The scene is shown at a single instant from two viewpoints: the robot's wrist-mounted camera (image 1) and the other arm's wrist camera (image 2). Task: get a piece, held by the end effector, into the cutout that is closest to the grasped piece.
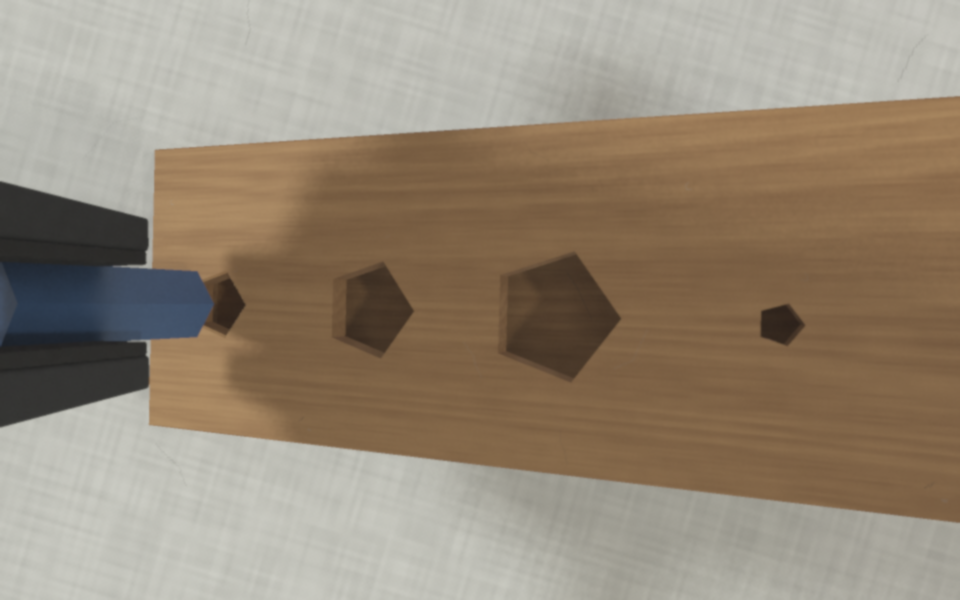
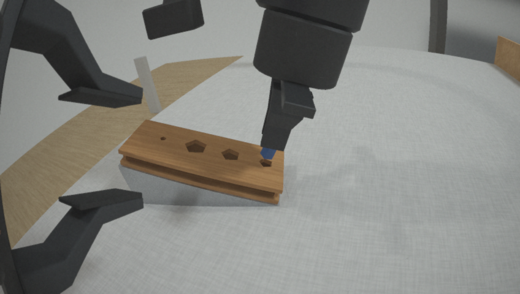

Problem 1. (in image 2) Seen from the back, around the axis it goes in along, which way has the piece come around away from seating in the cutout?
Counterclockwise

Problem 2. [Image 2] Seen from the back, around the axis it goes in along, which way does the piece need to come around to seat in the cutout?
Clockwise

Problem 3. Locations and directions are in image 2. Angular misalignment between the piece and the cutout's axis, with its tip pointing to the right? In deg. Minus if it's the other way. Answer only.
-8

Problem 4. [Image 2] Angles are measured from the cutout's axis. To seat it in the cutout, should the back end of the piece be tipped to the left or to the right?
left

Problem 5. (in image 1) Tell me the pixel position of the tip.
[190, 304]

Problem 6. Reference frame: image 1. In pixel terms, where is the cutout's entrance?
[217, 303]

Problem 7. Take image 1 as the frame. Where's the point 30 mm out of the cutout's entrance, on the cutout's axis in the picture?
[68, 305]

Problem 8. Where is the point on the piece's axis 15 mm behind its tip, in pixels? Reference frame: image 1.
[106, 303]

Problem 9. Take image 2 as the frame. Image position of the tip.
[266, 155]

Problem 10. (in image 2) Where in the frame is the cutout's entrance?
[266, 162]

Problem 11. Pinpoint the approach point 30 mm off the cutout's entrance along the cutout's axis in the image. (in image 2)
[274, 135]

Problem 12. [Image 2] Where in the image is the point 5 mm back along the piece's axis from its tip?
[268, 151]

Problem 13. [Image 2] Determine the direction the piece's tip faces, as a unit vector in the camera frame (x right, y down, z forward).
[-0.35, 0.75, 0.56]

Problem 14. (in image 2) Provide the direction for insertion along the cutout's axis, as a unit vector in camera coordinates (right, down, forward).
[-0.21, 0.79, 0.57]

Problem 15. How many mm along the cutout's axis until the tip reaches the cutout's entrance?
8.1 mm

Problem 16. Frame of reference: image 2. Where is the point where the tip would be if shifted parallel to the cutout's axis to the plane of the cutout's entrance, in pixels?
[264, 162]

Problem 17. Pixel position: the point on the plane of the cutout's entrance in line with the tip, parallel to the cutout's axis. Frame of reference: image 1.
[222, 304]

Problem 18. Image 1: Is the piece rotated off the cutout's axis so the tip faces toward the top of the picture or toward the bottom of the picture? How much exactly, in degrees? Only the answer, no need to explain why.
down, 1 degree
